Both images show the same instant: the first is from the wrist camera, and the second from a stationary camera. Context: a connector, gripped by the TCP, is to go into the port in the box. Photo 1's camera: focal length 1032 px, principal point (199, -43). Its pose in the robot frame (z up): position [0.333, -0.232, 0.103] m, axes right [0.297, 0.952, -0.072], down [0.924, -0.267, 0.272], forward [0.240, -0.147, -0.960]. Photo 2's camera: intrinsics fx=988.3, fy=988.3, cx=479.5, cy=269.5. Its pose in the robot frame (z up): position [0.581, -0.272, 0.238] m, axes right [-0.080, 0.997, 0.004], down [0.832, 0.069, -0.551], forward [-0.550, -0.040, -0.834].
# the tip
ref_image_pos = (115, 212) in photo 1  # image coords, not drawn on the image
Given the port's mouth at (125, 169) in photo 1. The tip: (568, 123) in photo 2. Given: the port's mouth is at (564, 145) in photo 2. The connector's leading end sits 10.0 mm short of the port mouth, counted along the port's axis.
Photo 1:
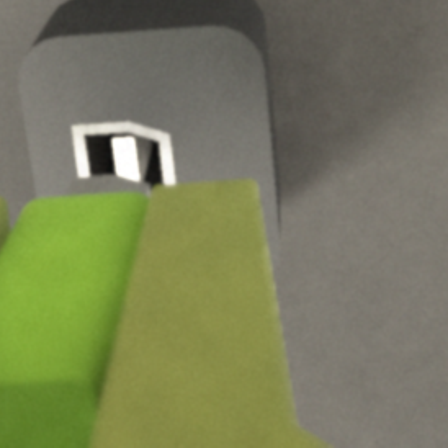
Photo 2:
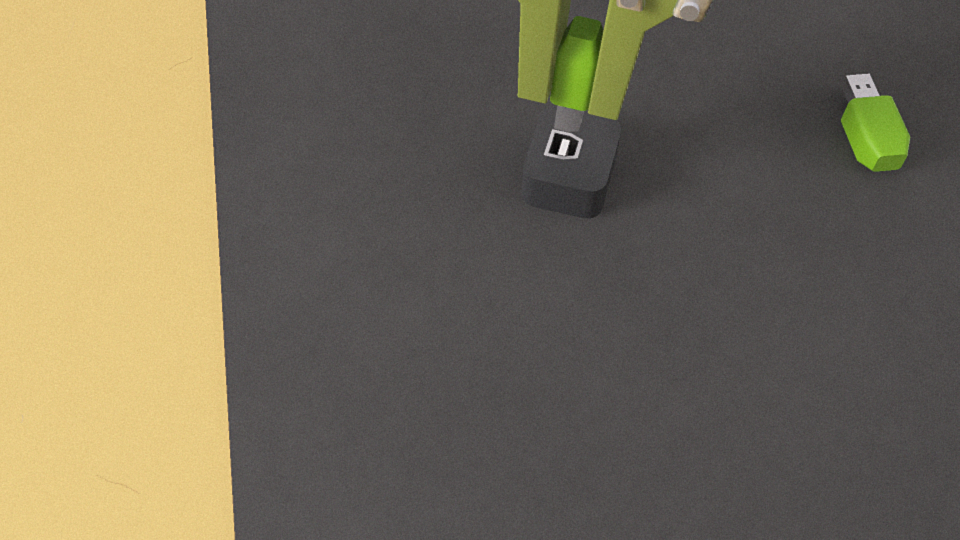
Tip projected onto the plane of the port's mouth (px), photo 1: (129, 164)
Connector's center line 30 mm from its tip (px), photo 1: (57, 397)

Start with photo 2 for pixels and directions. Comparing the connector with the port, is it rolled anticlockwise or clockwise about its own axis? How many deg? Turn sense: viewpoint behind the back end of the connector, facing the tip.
0°
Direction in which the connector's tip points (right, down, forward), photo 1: [0.05, -0.18, 0.98]

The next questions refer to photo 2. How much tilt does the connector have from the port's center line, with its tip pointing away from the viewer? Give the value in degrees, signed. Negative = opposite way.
-5

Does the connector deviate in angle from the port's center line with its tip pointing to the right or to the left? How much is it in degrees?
Left, 2°
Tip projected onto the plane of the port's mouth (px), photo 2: (566, 144)
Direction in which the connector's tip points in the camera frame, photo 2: [-0.06, 0.61, 0.79]
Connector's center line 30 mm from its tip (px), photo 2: (582, 43)

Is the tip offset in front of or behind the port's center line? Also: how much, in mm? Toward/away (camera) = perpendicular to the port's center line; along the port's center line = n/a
Behind, 0.4 mm
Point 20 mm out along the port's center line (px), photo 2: (569, 100)
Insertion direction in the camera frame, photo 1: [0.07, -0.27, 0.96]

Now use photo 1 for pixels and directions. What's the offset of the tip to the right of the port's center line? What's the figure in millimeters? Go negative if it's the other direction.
0.3
